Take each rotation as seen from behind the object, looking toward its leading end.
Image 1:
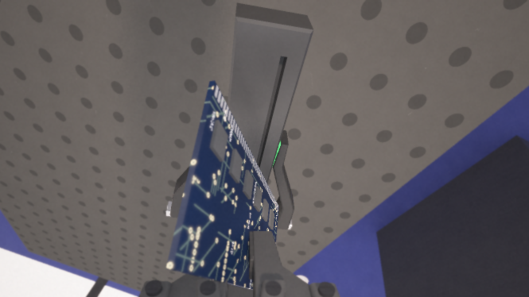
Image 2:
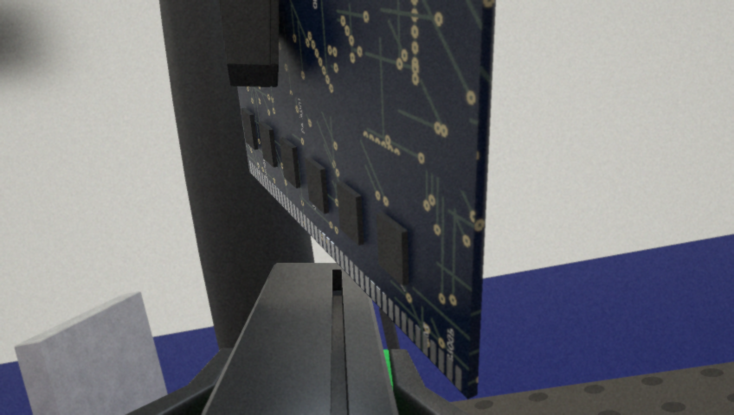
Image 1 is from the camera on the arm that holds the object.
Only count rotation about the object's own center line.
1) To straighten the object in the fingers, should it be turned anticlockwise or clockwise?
Clockwise
